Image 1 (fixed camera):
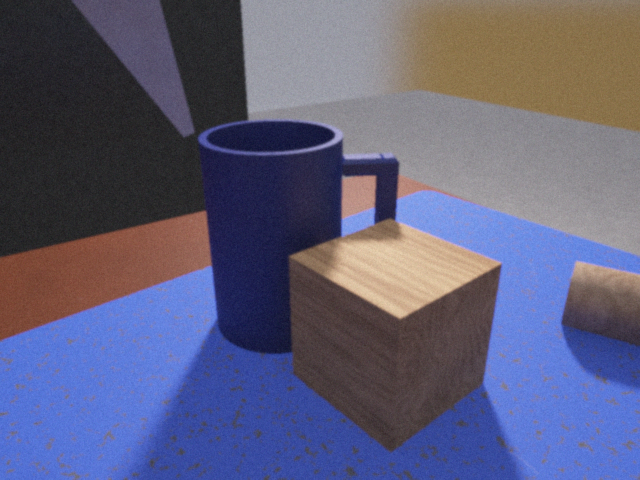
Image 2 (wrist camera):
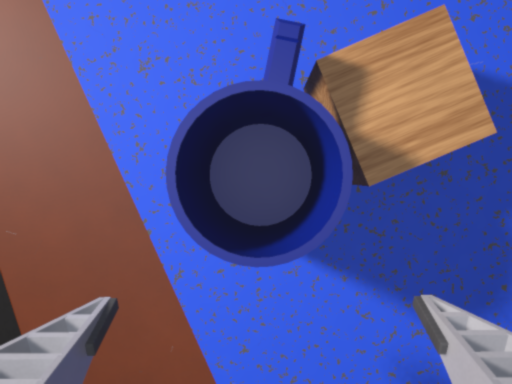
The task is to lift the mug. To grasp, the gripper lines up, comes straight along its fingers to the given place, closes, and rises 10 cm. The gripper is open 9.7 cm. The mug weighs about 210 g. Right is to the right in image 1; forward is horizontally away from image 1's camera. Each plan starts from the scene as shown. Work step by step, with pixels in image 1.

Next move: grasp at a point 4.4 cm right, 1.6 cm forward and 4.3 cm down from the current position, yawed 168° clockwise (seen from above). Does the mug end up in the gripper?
Open fingertips: (245, 162) and (333, 218)
Their height above the table: 7.6 cm
Way in: clear.
The fingers overlap it by 2.9 cm from their tips.
Width at the pads: 6.7 cm
Once gripped, the pads press on it about 10° from head-on.
Weight: about 210 g
Center of mass: (288, 241)
The pads can hold that.
Answer: Yes.

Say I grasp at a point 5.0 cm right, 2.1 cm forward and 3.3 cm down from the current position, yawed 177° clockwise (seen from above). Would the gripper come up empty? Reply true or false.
Open fingertips: (269, 141) and (332, 195)
Their height above the table: 8.6 cm
Way in: clear.
The fingers overlap it by 1.8 cm from their tips.
Width at the pads: 6.3 cm
Once gripped, the pads press on it about 20° from head-on.
Weight: about 210 g
Center of mass: (288, 241)
The pads can hold that.
Answer: false
